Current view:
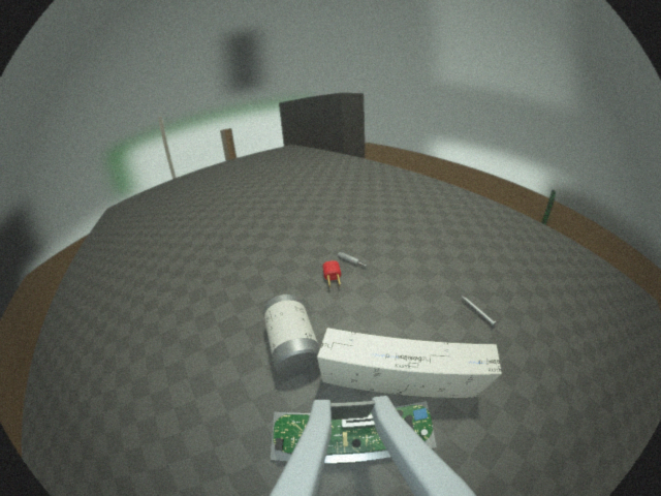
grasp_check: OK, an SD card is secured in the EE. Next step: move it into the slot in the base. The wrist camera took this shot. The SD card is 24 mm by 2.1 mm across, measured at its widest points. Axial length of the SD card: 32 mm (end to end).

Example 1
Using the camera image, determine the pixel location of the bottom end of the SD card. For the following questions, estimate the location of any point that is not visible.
(349, 417)
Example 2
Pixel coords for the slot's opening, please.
(363, 420)
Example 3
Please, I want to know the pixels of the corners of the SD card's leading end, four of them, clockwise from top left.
(330, 417), (367, 415), (367, 417), (330, 419)
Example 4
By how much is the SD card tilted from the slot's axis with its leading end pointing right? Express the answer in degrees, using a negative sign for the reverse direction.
-3
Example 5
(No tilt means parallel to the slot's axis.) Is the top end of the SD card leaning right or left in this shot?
Right.
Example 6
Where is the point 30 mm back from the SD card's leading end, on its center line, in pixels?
(352, 404)
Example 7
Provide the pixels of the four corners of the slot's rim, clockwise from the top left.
(345, 420), (380, 417), (380, 420), (345, 423)
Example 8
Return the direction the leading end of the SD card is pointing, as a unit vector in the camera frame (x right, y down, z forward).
[0.00, 0.83, 0.56]
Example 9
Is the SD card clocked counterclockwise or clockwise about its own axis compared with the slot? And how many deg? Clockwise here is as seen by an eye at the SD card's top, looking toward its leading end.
0°
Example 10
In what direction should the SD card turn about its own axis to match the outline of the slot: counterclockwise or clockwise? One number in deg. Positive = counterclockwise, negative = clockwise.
0
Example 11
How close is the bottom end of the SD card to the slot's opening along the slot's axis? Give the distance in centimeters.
Hard to tell from nearly end-on: roughly 0.20 to 2.10 cm. A look from the side would help.
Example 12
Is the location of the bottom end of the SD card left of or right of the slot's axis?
left
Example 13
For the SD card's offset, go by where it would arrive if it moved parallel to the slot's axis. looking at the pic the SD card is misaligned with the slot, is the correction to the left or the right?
to the right
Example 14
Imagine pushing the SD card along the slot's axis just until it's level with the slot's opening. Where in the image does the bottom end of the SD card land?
(348, 421)
